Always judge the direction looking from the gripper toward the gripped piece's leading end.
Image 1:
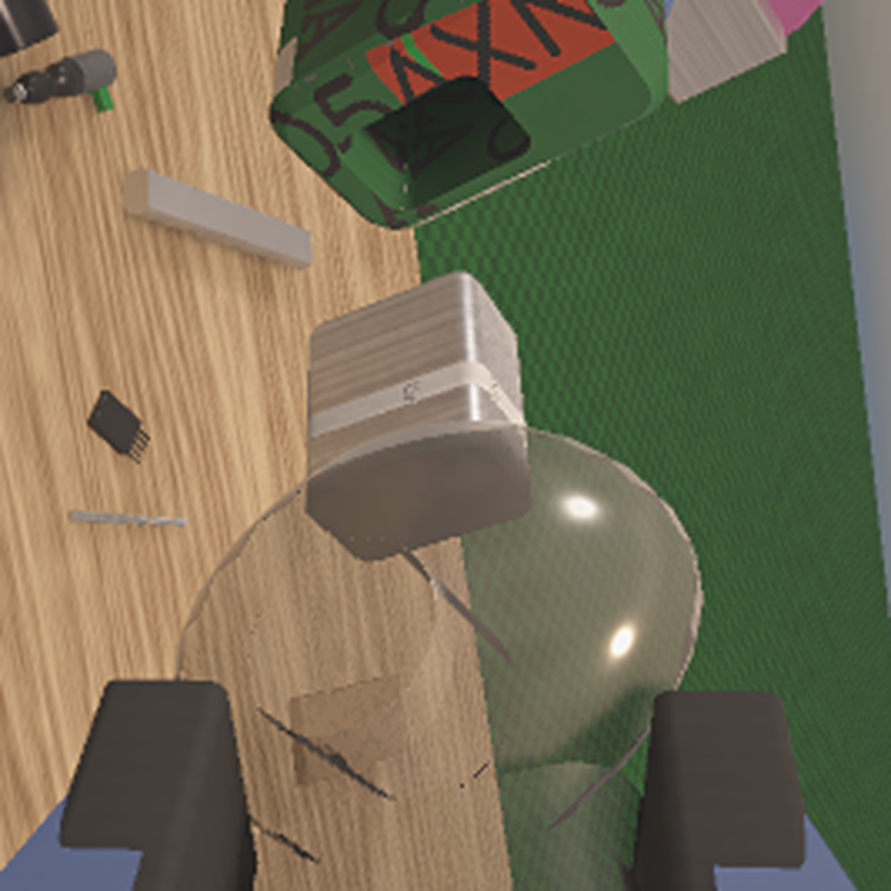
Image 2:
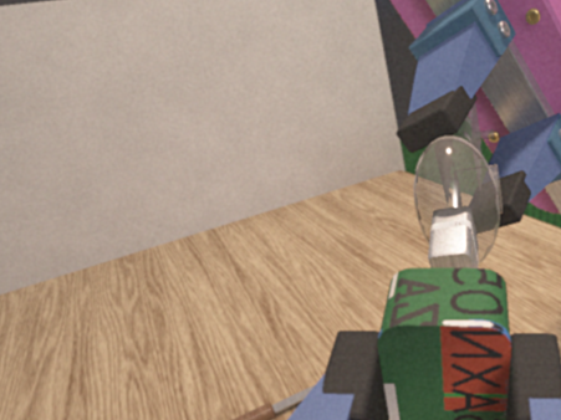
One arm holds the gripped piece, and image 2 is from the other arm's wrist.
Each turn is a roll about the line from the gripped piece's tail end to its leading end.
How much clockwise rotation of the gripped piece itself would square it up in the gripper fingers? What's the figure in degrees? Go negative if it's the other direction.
24.3
